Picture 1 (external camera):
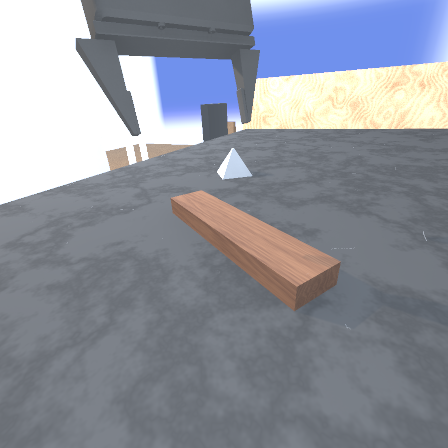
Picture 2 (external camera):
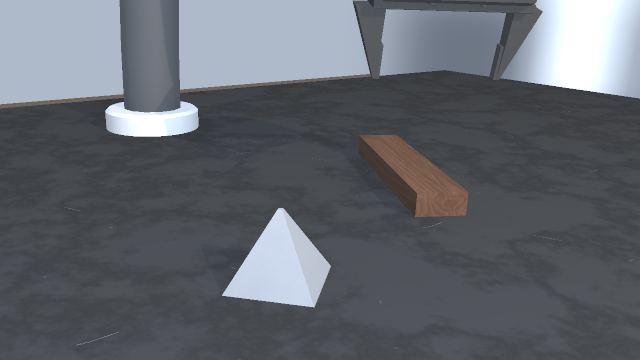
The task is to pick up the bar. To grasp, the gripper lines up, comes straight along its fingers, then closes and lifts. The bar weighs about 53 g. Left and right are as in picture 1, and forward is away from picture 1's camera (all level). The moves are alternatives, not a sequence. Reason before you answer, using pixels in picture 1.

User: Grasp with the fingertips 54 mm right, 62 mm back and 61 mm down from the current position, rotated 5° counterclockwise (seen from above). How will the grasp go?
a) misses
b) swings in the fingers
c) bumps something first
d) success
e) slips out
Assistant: Open fingertips: (235, 273) and (327, 223)
Their height above the table: 20 mm
Way in: clear.
Between the pads: nothing. They close 3 mm short of it.
Answer: a

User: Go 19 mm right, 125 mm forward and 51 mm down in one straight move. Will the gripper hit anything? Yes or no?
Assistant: Path of the gripper's tip: (197, 128) to (226, 161)
Height above the table: 81 mm to 30 mm
Nothing is in the way.
Answer: No

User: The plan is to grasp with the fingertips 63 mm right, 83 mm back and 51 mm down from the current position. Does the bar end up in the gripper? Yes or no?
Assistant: Open fingertips: (254, 281) and (364, 225)
Their height above the table: 30 mm
Way in: clear.
Between the pads: nothing. They close 13 mm short of it.
Answer: No

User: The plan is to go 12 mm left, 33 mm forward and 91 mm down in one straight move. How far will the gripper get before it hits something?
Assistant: Path of the gripper's tip: (197, 128) to (197, 223)
Height above the table: 81 mm to -10 mm
After 87 mm, a finger hits the table at (153, 228).
Answer: About 87 mm

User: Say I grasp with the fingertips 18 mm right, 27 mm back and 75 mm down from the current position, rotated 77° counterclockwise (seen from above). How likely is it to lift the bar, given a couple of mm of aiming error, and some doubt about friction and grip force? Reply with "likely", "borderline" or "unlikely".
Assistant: Open fingertips: (211, 217) and (253, 269)
Their height above the table: 6 mm
Way in: a finger hits the bar at (204, 207).
Answer: unlikely

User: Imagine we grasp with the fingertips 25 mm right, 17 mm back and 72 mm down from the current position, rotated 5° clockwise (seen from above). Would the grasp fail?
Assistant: Open fingertips: (187, 243) and (278, 215)
Their height above the table: 9 mm
Way in: clear.
The fingers overlap it by 8 mm from their tips.
Width at the pads: 34 mm
Once gripped, the pads press on it head-on.
Weight: about 53 g
Center of mass: (232, 230)
The pads can hold that.
Answer: No.
